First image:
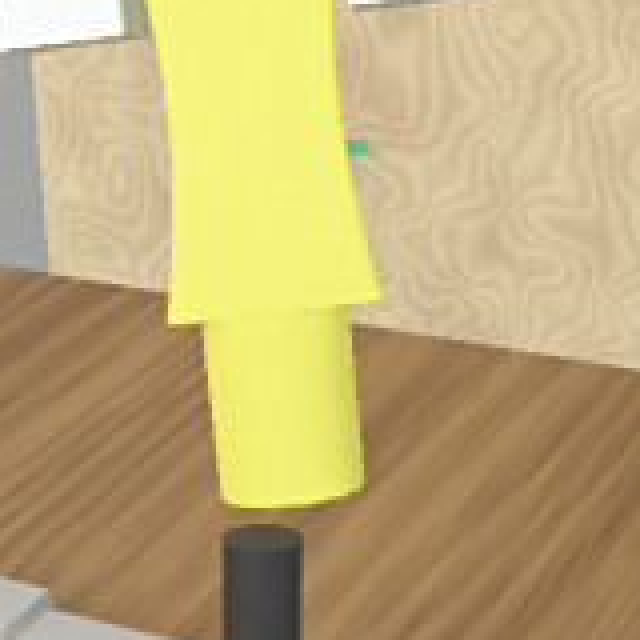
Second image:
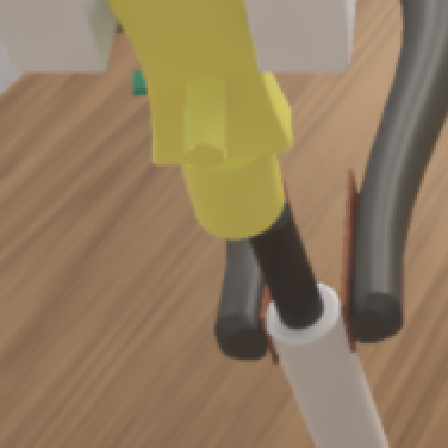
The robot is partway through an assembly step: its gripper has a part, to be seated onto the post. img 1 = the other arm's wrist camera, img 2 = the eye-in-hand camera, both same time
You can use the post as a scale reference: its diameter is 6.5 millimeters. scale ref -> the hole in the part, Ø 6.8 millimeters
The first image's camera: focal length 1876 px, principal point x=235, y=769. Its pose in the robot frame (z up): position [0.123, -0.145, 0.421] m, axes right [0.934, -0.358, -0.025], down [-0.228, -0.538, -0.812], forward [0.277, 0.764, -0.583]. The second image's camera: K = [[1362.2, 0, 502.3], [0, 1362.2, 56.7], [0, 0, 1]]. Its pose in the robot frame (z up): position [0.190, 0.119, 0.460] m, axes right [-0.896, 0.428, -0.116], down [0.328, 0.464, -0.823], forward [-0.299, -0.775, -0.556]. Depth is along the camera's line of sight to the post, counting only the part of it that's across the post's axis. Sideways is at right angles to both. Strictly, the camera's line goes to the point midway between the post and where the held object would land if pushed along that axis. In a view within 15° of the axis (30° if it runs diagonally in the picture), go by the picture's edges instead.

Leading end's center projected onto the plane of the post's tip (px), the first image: x=293, y=535
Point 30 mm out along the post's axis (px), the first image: x=263, y=145
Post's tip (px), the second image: x=265, y=215

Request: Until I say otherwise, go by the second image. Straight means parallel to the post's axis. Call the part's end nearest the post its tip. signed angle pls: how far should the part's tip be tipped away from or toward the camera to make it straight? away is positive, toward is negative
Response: -8°

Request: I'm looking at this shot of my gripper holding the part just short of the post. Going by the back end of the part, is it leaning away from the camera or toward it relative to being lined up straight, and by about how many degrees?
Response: Toward the camera, 8°
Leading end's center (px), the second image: x=240, y=203
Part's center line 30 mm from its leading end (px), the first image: x=251, y=92

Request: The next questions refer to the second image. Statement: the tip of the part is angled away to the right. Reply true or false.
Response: false
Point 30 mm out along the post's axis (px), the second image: x=203, y=47
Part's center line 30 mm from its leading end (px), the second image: x=200, y=48
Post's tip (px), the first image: x=262, y=537
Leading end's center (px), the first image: x=293, y=492
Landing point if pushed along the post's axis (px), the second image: x=247, y=220
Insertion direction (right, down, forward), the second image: [0.12, 0.72, 0.68]
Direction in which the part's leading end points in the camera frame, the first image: [0.11, 0.93, 0.34]
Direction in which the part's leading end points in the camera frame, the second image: [0.00, 0.65, 0.76]
